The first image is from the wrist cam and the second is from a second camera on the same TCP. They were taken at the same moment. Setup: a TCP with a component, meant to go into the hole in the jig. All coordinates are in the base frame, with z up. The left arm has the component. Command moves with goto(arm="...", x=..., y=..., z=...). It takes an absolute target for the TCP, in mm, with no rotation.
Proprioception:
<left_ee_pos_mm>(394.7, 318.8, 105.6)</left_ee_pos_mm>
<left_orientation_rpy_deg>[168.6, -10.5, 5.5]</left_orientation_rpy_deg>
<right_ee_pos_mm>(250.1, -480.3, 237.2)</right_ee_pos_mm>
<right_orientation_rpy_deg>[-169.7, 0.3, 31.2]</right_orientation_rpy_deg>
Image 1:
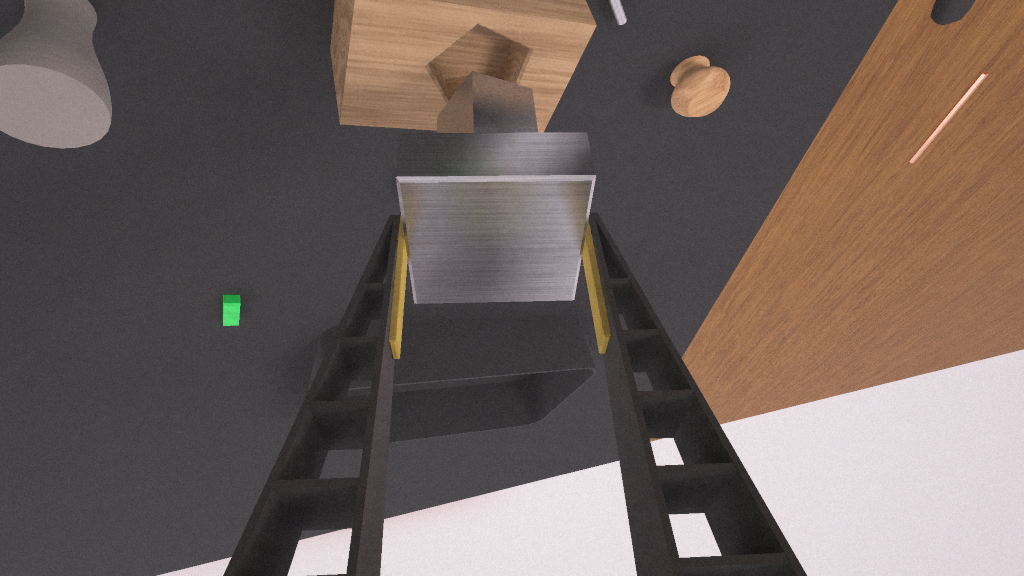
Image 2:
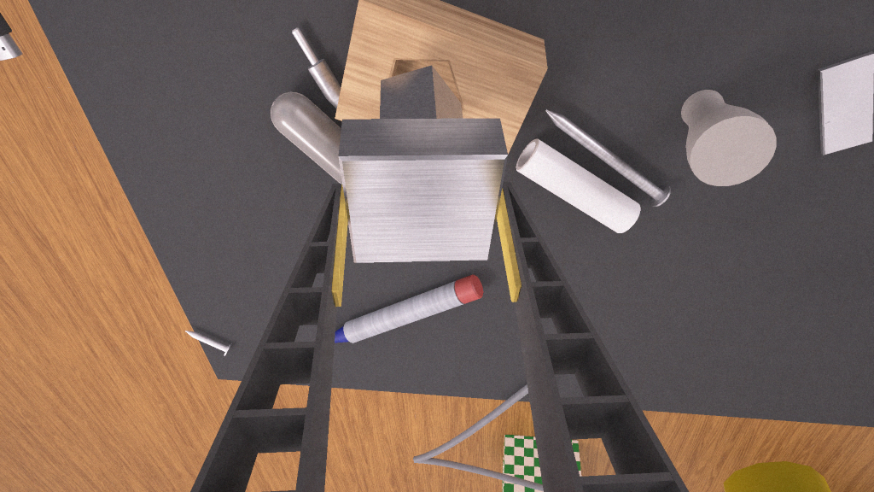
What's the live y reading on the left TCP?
318.8
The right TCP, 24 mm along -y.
goto(arm="right", x=250.1, y=-504.3, z=237.2)
